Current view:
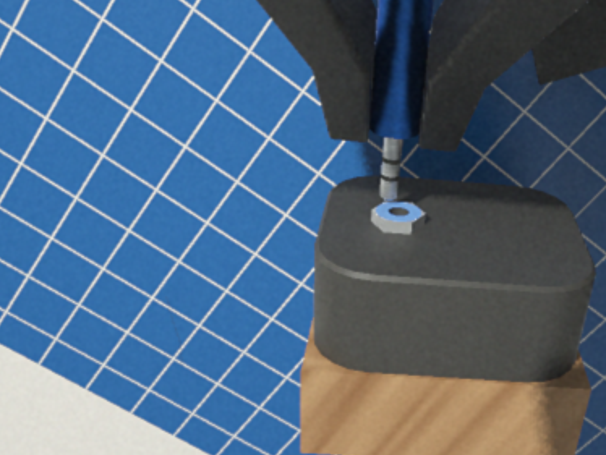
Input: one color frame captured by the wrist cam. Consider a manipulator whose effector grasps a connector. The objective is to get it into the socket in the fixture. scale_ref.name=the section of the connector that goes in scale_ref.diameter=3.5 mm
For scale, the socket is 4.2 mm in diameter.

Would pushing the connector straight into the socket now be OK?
Not yet. Move the connector 2 mm to the right and 3 mm toward the viewer. Then guide it straight in.
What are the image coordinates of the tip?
(388,197)
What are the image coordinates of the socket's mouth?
(398,211)
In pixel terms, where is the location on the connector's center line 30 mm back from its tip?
(402,42)
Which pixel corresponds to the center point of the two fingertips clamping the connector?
(395,112)
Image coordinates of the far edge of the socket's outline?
(398,207)
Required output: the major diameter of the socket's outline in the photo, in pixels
22 px
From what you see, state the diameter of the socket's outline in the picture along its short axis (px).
9 px
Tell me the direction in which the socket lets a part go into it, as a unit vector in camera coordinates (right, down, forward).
[-0.09, 0.86, 0.51]
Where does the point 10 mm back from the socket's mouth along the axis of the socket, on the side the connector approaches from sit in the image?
(402,162)
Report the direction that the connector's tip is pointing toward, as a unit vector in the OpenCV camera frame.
[-0.11, 0.84, 0.53]
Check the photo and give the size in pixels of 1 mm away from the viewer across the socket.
2.2
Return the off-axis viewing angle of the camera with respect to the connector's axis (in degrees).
64°
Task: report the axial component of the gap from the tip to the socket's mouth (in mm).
1 mm
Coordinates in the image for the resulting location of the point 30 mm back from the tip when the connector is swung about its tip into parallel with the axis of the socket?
(398,40)
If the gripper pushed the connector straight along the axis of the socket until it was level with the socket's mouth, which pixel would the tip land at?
(387,203)
